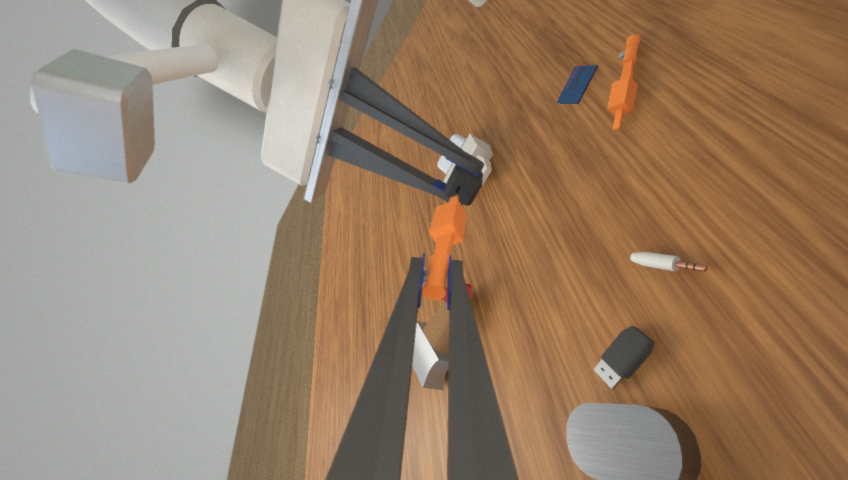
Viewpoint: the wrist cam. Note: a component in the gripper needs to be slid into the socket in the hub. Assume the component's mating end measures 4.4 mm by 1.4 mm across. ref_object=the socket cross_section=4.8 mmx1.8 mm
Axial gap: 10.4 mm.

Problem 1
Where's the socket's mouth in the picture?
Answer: (458, 189)
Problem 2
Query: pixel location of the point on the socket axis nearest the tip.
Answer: (456, 198)
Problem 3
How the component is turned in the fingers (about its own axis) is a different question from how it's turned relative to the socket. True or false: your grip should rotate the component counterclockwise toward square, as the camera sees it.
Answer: False
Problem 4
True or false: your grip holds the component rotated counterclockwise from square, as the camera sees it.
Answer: True
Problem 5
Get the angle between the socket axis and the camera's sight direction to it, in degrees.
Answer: 26
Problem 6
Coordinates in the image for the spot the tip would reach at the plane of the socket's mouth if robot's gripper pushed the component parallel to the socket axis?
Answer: (456, 188)
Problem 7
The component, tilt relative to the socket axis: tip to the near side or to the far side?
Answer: Near side
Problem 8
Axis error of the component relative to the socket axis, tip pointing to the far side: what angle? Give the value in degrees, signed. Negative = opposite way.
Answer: -3
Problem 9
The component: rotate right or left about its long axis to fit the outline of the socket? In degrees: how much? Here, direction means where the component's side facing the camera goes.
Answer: Hard to tell from this view: probably between 54° left and 21° left. A closer look or another angle would help.
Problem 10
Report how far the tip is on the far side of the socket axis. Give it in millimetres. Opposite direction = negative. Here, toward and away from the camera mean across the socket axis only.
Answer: -0.4
